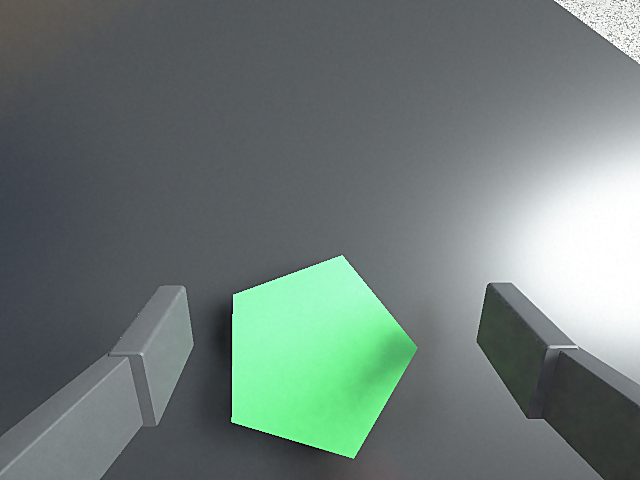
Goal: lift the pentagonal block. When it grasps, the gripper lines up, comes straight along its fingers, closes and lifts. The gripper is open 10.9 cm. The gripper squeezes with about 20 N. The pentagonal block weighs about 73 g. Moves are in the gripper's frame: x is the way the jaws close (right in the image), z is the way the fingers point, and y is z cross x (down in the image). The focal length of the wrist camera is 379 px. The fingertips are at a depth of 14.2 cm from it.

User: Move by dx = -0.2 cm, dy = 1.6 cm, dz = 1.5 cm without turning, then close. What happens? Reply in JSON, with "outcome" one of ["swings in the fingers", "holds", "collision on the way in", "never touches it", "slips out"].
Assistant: {"outcome": "holds"}

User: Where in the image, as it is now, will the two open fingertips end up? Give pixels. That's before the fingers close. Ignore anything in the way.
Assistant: (200, 330) and (456, 327)
